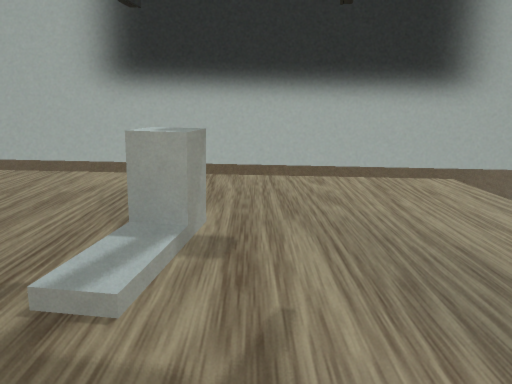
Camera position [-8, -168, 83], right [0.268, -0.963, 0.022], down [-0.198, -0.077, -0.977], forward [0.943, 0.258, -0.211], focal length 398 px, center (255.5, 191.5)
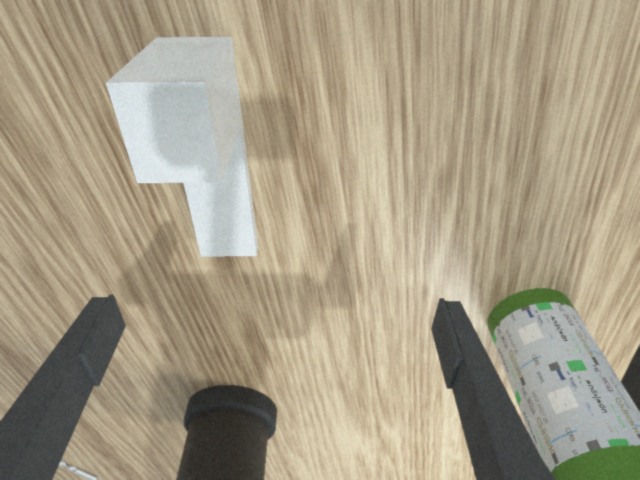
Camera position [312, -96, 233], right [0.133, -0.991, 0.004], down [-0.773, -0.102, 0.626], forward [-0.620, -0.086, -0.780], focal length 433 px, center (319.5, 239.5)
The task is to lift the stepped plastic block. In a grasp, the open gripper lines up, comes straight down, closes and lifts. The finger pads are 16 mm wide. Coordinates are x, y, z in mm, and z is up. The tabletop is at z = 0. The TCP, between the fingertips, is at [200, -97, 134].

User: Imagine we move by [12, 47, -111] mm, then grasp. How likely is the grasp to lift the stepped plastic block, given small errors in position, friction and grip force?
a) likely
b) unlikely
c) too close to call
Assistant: a
